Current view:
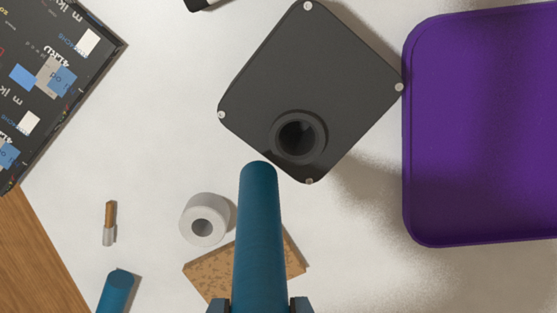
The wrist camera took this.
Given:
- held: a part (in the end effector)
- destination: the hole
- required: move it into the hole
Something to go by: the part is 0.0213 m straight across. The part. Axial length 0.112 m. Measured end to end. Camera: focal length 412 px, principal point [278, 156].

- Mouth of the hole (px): [297, 140]
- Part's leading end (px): [258, 177]
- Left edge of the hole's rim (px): [278, 138]
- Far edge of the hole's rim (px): [295, 157]
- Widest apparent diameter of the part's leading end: 38 px
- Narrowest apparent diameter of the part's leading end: 32 px
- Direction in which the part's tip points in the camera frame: [-0.05, -0.47, 0.88]
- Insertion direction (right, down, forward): [0.03, -0.38, 0.92]
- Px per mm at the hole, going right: 1.8
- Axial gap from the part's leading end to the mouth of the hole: 12.5 mm
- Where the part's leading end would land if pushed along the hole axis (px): [260, 167]
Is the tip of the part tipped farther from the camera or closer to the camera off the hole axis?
Closer
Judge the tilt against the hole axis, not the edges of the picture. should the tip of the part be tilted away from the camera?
yes
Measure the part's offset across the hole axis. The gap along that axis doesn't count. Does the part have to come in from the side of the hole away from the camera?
Yes
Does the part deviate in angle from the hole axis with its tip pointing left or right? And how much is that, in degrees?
Left, 4 degrees
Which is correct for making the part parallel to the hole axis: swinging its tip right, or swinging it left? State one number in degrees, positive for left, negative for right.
-4
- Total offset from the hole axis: 27.8 mm
